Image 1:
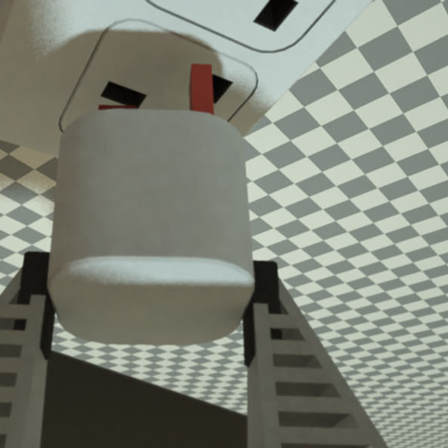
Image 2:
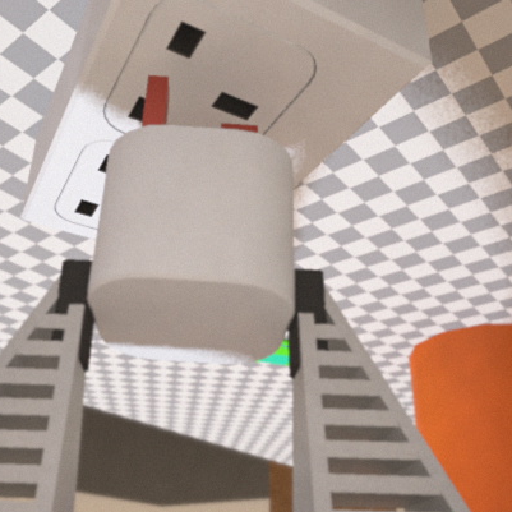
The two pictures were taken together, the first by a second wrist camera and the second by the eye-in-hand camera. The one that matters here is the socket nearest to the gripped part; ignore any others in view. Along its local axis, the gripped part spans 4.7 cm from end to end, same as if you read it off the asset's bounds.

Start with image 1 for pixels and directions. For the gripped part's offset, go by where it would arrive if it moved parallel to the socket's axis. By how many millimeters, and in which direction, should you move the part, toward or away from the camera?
4.2 mm away from the camera
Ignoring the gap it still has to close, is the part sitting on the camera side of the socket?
Yes
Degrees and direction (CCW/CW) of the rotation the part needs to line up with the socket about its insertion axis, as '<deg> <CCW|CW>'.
24 CW
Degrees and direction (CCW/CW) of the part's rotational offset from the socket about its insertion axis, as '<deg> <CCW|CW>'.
24 CCW
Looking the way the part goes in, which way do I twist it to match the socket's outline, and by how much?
Clockwise, 24°
